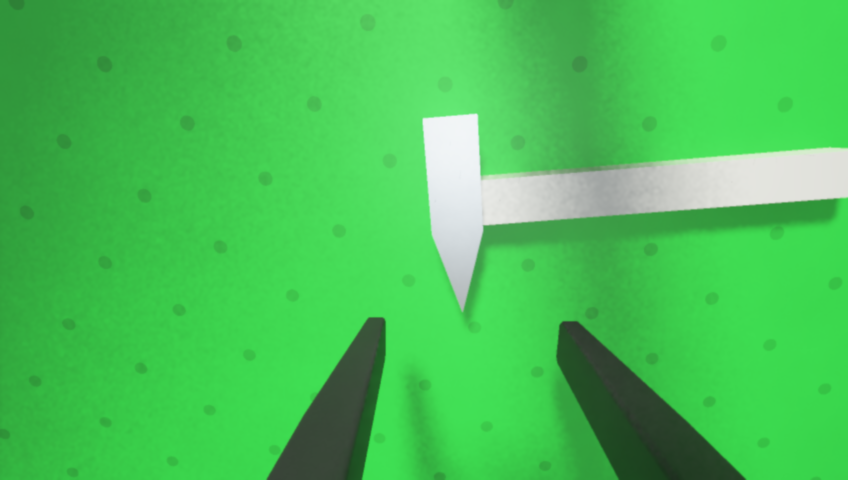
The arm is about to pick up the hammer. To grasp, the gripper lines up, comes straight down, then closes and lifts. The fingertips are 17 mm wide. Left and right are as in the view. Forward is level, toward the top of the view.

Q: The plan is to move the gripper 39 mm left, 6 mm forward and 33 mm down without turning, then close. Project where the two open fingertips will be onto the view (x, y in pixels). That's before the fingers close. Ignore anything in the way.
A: [302, 286] and [445, 289]

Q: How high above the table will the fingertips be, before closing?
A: 13 mm

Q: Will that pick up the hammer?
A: No.
